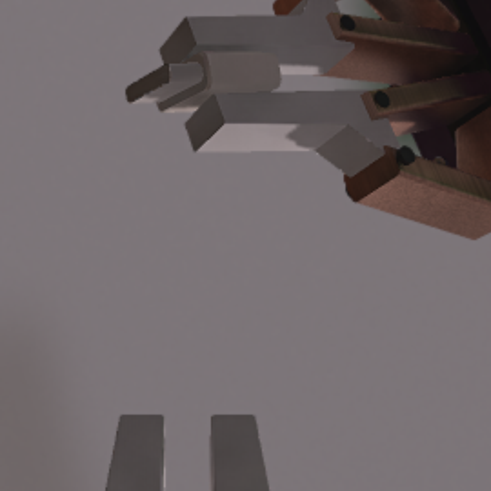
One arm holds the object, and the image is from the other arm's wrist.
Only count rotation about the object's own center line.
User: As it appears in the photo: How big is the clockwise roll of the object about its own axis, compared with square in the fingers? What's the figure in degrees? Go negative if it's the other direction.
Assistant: 15
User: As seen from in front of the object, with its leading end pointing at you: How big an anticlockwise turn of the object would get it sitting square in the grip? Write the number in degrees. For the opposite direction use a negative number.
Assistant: 15
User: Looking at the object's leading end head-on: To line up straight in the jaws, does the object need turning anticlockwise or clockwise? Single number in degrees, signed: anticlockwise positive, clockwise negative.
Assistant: 15
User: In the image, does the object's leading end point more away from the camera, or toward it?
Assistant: toward
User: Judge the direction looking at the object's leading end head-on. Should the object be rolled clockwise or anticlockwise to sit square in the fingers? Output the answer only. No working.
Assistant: anticlockwise
